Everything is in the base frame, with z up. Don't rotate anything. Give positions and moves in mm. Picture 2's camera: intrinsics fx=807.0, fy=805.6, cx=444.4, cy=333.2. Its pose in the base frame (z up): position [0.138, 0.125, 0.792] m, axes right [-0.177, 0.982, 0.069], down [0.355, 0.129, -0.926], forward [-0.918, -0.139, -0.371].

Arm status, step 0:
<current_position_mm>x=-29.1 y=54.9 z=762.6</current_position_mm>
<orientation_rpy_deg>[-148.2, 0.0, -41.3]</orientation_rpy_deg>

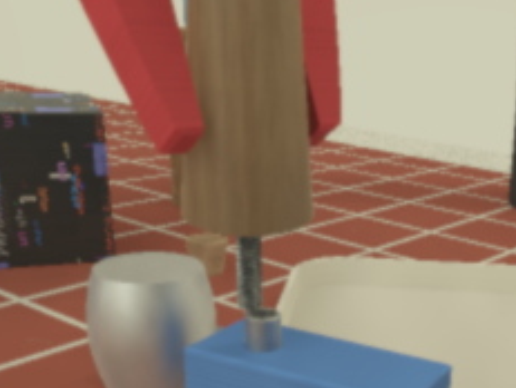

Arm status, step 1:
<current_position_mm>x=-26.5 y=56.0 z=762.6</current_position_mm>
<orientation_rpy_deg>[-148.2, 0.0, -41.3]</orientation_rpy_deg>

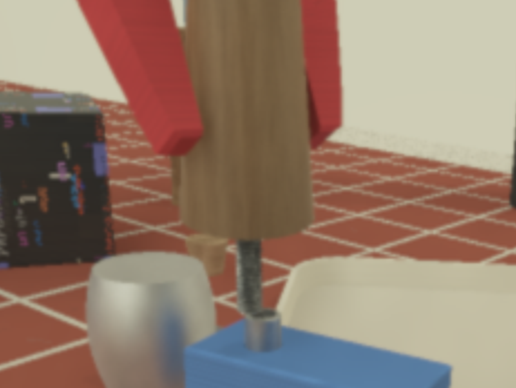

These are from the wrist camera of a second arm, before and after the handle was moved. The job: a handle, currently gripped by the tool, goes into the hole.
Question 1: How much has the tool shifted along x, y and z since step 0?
x=2.6 y=1.1 z=0.0

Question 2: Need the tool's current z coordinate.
762.6 mm
